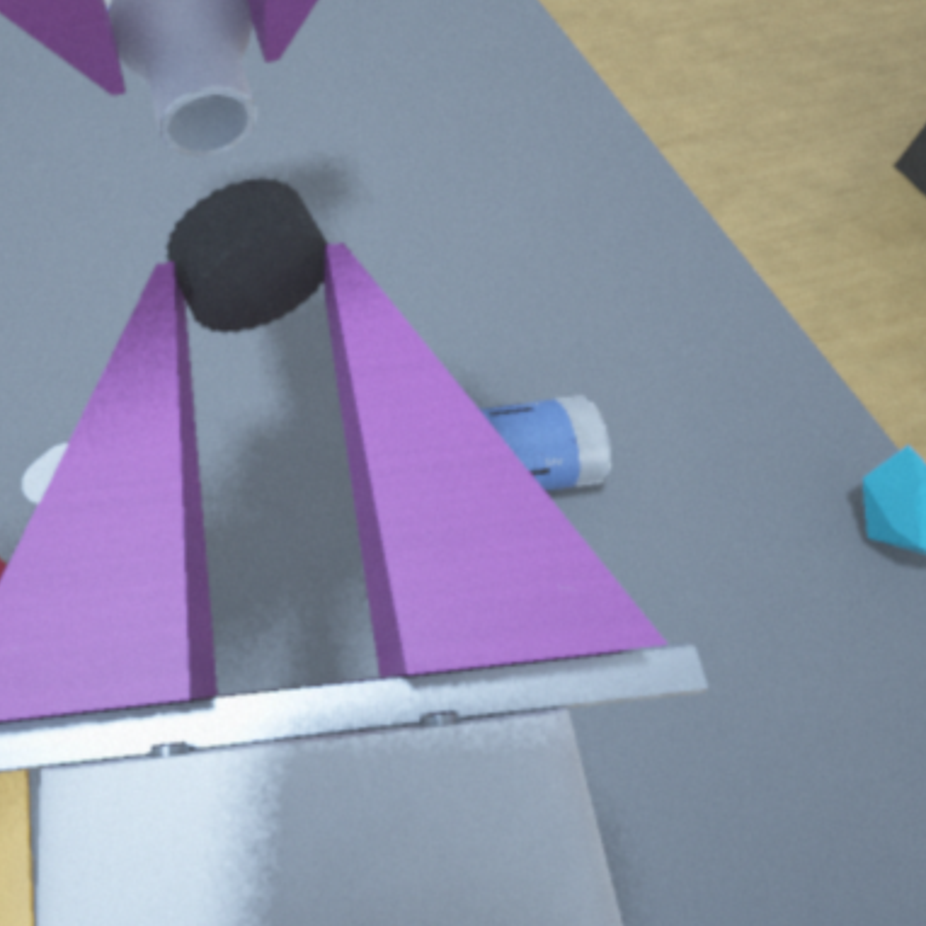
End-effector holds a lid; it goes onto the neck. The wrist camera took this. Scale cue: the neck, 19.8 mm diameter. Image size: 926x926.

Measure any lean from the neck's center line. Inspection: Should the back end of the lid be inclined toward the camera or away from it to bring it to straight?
The back end should be inclined 3° away from the camera.
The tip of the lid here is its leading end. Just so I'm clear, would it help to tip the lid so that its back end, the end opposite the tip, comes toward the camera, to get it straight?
No
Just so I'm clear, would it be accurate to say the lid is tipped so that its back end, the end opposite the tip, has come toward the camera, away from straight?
Yes
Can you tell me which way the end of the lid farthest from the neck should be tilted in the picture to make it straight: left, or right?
Left
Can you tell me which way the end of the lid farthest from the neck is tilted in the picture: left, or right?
Right
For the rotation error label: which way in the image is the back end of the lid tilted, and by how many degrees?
Right, 10°
